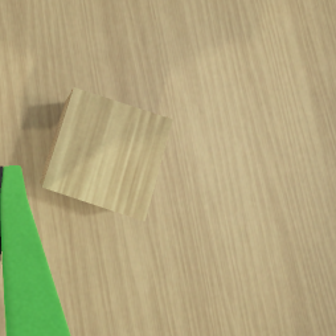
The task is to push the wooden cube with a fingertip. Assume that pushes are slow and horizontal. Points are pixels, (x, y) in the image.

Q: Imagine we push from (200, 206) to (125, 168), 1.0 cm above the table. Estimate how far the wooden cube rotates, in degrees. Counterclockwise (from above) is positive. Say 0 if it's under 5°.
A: 0
